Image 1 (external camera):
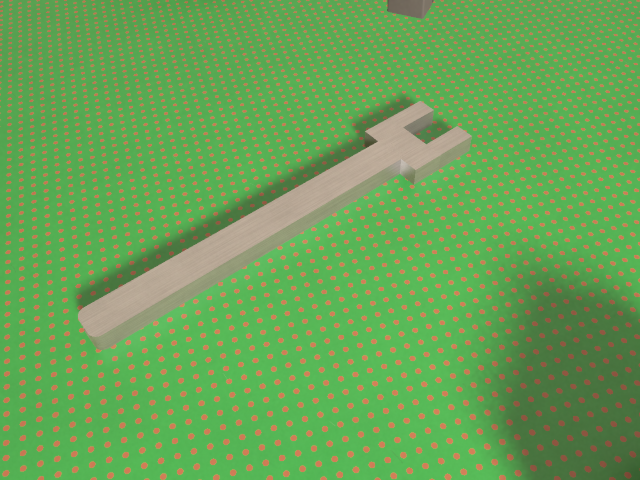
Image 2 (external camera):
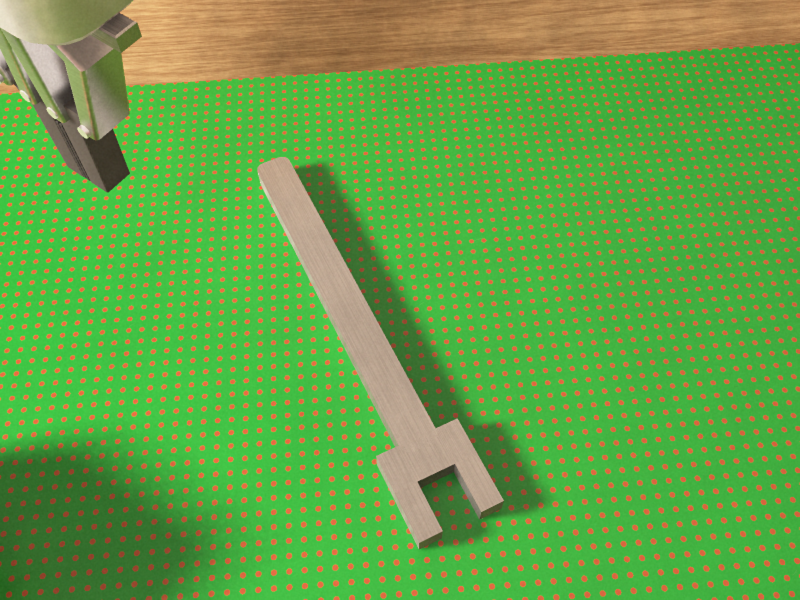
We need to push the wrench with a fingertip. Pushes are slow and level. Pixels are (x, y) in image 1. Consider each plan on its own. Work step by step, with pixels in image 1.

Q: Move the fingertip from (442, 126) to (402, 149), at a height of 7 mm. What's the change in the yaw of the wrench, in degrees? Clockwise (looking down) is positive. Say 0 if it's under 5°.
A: Center of mass: (304, 206)
The line of the push goes through the center of mass.
That leaves almost no lever to turn it.
Answer: 0

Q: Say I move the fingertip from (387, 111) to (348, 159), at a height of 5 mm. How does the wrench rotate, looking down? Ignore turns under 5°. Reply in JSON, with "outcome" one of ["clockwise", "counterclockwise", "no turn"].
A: Center of mass: (304, 206)
Looking along the push, its line passes 3 mm left of the center of mass.
That leaves almost no lever to turn it.
Answer: {"outcome": "no turn"}

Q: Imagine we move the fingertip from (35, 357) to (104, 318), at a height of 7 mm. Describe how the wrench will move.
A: Center of mass: (304, 206)
The line of the push goes through the center of mass.
That leaves almost no lever to turn it.
Answer: It slides along with almost no turn.
